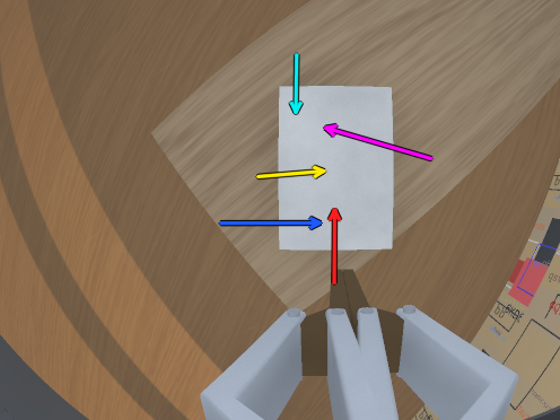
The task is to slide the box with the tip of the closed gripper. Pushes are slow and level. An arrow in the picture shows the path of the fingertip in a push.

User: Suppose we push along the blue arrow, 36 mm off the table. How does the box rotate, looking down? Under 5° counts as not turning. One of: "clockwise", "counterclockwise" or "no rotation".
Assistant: counterclockwise
